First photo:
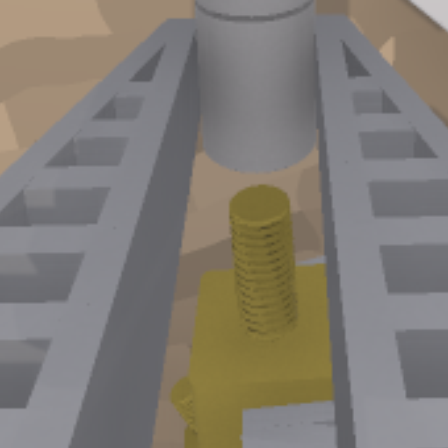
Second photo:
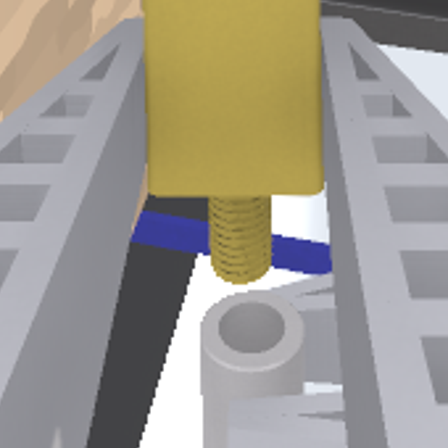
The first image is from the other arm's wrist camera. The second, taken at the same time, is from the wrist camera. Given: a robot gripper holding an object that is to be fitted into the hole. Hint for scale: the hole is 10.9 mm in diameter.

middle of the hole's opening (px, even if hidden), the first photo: (259, 141)
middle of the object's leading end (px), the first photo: (259, 202)
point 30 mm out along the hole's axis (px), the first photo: (265, 305)
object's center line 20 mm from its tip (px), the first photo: (268, 307)
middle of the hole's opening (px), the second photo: (251, 326)
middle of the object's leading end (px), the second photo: (241, 263)
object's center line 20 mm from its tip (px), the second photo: (238, 156)
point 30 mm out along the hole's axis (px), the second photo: (250, 165)
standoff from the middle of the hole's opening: 12 mm
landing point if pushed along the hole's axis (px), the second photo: (242, 324)
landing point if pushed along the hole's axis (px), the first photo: (256, 135)
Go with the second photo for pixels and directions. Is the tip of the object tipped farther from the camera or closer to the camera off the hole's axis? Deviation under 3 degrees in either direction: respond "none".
none
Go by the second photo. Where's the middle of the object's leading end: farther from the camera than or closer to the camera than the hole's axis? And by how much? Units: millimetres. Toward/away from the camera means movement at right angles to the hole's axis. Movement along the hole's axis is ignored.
1 mm farther
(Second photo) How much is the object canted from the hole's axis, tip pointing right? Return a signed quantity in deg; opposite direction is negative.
+0.4
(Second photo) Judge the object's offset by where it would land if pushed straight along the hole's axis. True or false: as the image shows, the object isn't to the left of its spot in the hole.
False
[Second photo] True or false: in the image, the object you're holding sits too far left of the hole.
True
